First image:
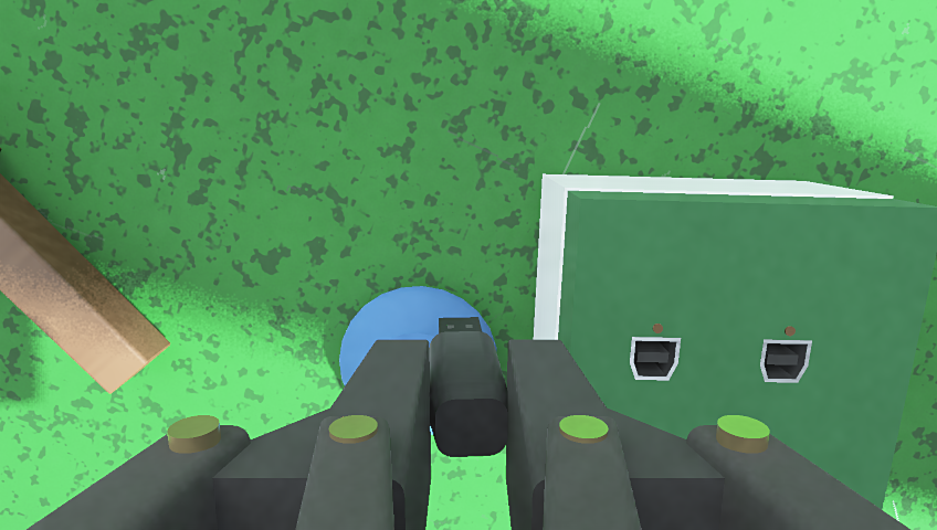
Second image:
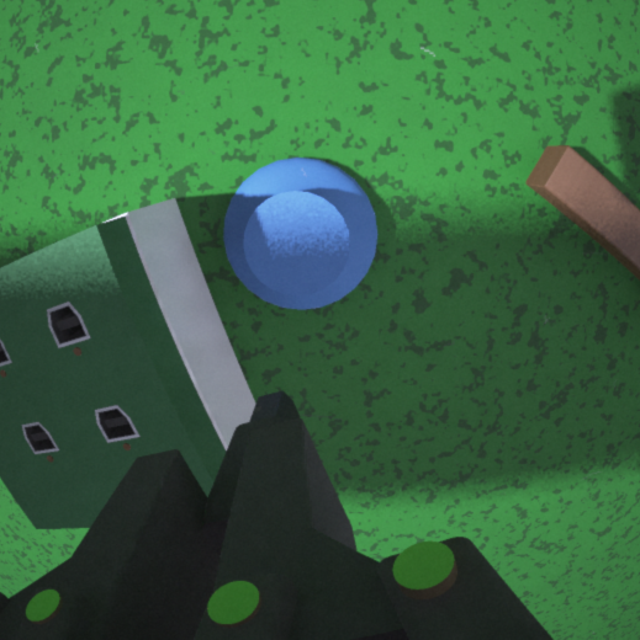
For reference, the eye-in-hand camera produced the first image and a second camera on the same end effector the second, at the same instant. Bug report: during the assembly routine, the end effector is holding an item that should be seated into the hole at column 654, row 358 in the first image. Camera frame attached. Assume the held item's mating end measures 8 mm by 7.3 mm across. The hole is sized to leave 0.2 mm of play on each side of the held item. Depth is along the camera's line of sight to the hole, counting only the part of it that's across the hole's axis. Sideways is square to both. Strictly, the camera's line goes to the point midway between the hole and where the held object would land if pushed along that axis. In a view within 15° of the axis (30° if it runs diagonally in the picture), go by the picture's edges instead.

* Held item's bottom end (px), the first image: [458, 334]
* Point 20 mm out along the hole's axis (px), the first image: [691, 403]
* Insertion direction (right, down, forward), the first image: [-0.02, -0.23, 0.97]
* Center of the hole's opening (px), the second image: [114, 423]
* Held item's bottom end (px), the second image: [277, 407]
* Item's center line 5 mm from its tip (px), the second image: [273, 419]
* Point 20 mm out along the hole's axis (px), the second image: [78, 473]
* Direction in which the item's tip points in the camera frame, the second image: [0.06, -0.26, 0.96]
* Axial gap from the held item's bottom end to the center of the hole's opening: 0 mm
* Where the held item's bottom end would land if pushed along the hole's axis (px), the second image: [277, 406]
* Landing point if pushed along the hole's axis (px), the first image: [458, 333]
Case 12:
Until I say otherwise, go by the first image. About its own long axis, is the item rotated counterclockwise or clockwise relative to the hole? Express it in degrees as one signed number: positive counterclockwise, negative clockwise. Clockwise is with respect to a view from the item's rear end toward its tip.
+1.6
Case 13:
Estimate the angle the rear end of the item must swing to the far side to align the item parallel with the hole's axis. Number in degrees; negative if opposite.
-1.1
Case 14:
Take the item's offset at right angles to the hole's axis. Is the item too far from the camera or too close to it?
Too close to the camera, by 22 mm.
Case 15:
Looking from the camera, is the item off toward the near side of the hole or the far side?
Near side
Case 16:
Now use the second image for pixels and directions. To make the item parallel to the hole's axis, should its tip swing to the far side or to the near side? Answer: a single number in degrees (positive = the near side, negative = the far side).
-1.9
